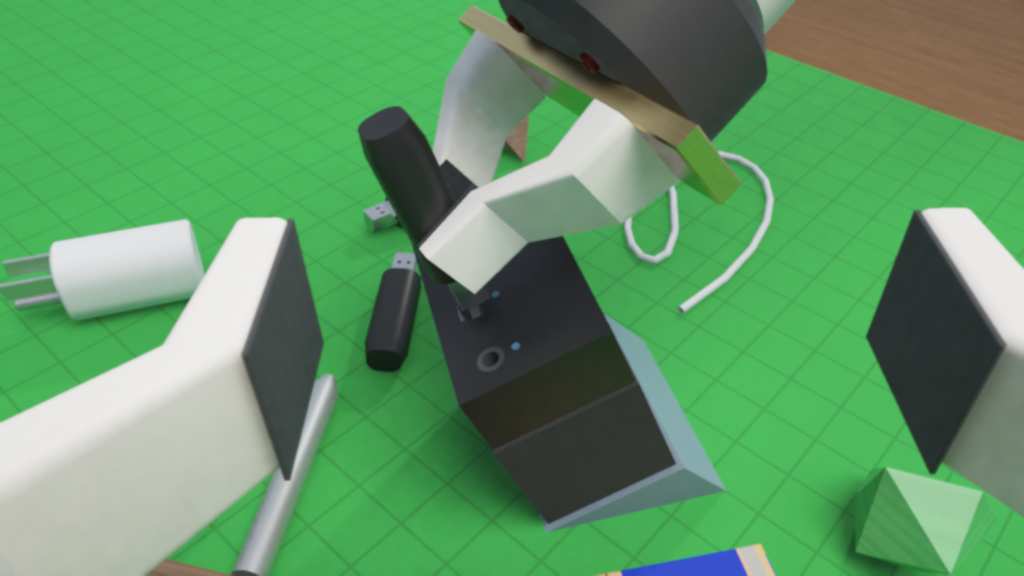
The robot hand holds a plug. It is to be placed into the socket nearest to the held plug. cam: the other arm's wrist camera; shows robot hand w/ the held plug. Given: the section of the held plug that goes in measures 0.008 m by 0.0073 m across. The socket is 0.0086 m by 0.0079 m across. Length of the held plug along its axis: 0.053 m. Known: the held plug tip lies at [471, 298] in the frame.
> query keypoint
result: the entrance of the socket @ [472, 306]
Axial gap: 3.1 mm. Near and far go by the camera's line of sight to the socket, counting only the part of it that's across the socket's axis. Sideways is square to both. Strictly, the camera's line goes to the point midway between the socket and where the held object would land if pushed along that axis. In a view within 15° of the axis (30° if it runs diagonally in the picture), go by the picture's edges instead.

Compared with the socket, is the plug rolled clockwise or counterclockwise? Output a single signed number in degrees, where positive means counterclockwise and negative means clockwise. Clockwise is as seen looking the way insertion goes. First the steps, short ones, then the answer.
Across its leading end, its midline runs from [459, 305] to [484, 290]
Matched to the socket, that would run from [458, 303] to [485, 292]
So it's rolled about 13° counterclockwise
Answer: 13
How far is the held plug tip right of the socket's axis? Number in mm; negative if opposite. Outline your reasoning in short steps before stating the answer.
Leading end at [471, 298], socket at [472, 306]
Gap along the axis ≈ 3.1 mm
Pushed straight in, it lands at [476, 305]
Its miss has a component of 4.2 px right
Scale that way ≈ 3.94 px/mm
Offset = 4.2 / 3.94 = 1.1 mm
Answer: 1.1
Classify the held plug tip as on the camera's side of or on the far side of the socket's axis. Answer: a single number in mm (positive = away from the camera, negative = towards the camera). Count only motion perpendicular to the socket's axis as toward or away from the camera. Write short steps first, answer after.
Leading end at [471, 298], socket at [472, 306]
Gap along the axis ≈ 3.1 mm
Pushed straight in, it lands at [476, 305]
Its miss has a component of 1.6 px towards the camera
Scale that way ≈ 2.73 px/mm
Offset = 1.6 / 2.73 = 0.6 mm
Answer: -0.6
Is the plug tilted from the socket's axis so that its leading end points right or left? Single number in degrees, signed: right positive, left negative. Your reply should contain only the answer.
-5
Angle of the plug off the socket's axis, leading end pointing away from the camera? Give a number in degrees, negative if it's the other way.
-5
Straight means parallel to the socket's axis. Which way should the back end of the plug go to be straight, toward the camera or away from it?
Toward the camera, by 5°.
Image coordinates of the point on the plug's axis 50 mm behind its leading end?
[388, 133]
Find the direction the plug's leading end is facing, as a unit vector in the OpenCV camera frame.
[0.32, 0.70, 0.63]
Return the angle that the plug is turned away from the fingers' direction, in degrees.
69°
